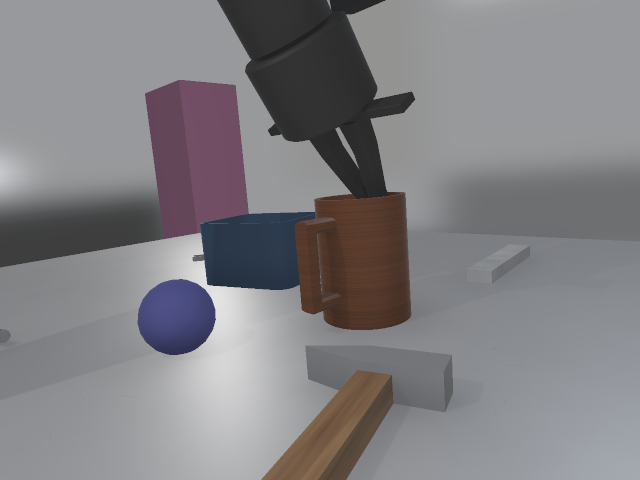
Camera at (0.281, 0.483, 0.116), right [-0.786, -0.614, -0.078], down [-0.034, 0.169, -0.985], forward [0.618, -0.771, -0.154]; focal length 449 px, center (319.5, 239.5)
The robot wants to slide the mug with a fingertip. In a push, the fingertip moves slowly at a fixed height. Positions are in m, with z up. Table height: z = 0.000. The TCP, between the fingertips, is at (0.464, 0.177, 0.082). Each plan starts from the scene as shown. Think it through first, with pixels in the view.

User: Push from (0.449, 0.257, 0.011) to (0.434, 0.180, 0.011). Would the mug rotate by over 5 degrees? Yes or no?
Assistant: Center of mass: (358, 265)
Path: (342, 331) to (415, 302)
Looking along the push, its line passes 0.033 m right of the center of mass.
Pushing on the right turns it counterclockwise.
Answer: Yes

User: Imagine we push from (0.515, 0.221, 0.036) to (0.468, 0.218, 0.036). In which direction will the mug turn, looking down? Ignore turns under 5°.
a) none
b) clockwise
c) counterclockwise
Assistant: Center of mass: (358, 265)
Path: (299, 273) to (349, 277)
Looking along the push, its line passes 0.018 m right of the center of mass.
Pushing on the right turns it counterclockwise.
Answer: c
